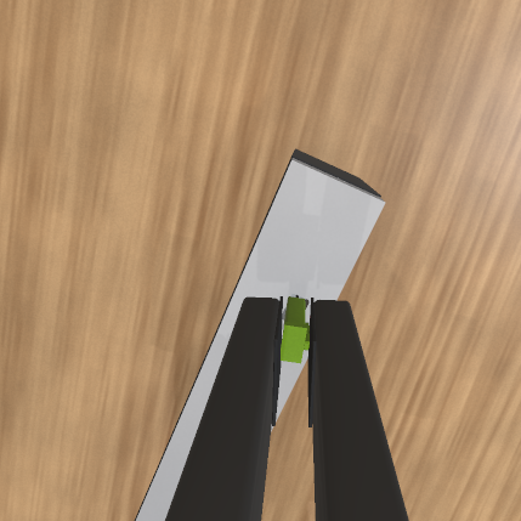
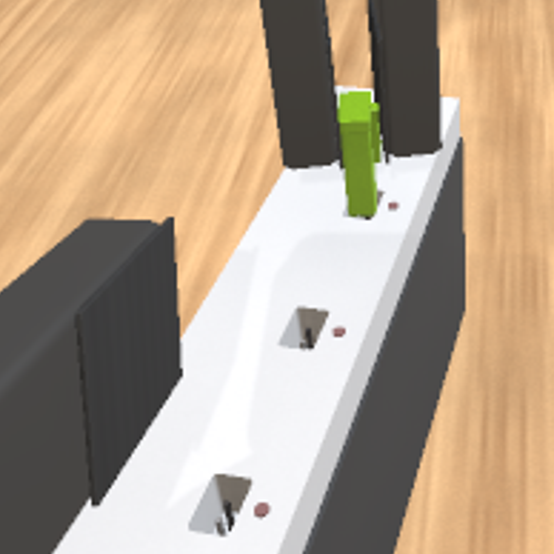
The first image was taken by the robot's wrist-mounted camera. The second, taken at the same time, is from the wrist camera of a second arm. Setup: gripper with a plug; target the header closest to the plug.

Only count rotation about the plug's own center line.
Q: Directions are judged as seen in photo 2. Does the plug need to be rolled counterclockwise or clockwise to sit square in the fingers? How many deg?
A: counterclockwise, 7°
